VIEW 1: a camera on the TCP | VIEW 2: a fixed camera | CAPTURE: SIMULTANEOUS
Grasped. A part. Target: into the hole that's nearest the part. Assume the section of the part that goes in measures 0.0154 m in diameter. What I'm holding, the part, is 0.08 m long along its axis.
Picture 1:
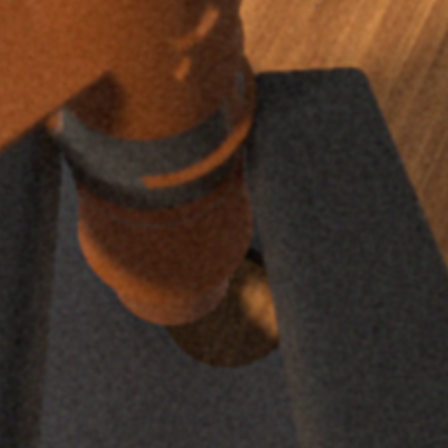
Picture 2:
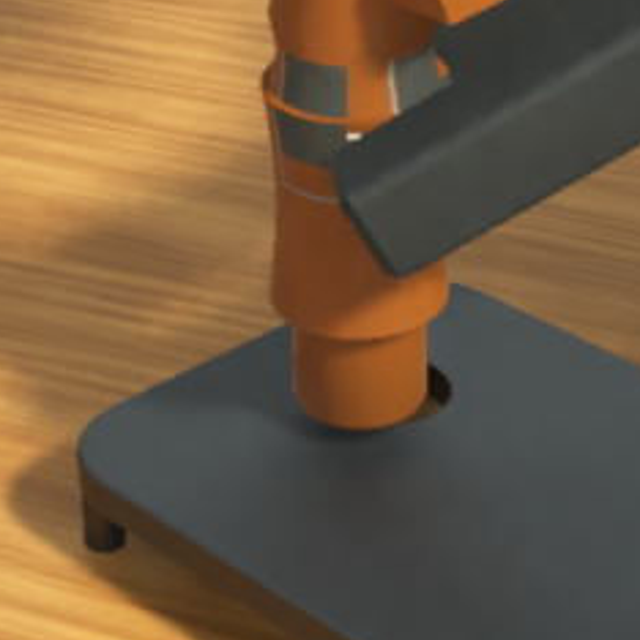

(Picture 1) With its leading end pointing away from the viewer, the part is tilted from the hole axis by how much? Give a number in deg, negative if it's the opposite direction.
-1.9
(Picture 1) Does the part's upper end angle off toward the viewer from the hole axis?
no
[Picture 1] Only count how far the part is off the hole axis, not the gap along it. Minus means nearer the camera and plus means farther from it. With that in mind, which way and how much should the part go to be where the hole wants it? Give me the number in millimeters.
-2.8 mm
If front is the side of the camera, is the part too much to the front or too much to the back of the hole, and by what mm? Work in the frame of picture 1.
Too much to the back, 2.8 mm.
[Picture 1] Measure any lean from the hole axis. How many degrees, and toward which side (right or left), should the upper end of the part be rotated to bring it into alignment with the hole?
2.5° to the right
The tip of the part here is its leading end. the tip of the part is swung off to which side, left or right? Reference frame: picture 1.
right
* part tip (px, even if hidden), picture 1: [171, 269]
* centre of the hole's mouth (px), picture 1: [226, 303]
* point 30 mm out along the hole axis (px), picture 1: [236, 204]
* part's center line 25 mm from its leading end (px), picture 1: [159, 175]
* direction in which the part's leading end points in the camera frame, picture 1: [0.06, 0.54, 0.84]
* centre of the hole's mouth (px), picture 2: [380, 388]
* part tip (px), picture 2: [360, 393]
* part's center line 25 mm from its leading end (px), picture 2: [357, 210]
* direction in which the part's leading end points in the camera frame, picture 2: [0.08, 0.84, 0.53]
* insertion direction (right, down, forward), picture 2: [0.04, 0.87, 0.50]
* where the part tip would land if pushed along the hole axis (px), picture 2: [360, 420]
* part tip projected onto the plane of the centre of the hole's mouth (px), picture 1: [172, 280]
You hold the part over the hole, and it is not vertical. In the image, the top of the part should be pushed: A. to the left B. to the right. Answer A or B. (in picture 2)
B
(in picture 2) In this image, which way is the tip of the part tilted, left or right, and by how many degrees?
Right, 1.7 degrees
